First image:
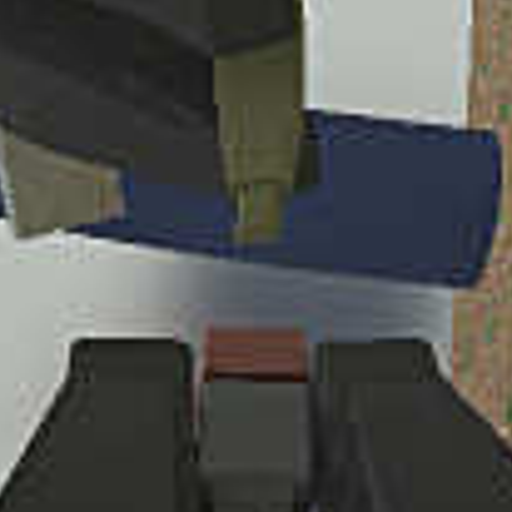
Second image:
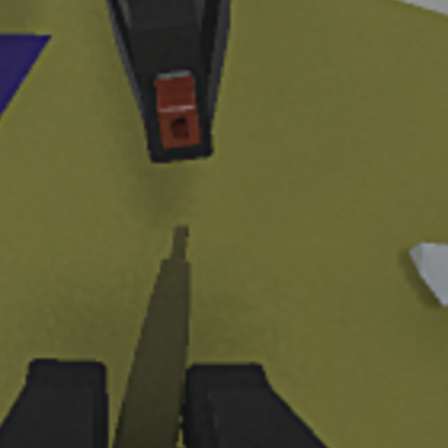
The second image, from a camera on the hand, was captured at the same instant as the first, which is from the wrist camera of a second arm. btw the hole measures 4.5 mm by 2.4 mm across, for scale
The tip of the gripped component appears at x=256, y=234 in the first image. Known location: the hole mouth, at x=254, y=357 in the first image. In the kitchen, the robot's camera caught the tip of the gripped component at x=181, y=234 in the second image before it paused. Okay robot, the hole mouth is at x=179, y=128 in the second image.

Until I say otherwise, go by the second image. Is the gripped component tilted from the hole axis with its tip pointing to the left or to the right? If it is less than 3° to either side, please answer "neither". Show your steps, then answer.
Tip at x=181, y=234
30 mm back along its center line: x=151, y=416
If it were straight, that would be at x=194, y=413
The difference has a component of 43.7 px to the left
At about 8.88 px/mm, that's 43.7 / 8.88 = 4.9 mm
Its tail end leans asin(4.9 / 30) = 9° that way, so its tip points to the right
=> right

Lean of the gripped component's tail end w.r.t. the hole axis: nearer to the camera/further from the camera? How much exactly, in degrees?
1° further

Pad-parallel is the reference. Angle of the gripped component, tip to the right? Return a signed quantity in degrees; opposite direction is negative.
9
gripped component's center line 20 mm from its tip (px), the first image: x=259, y=130
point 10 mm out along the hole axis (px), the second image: x=183, y=171
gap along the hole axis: 22.6 mm
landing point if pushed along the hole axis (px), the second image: x=172, y=129
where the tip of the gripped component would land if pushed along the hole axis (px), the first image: x=256, y=346
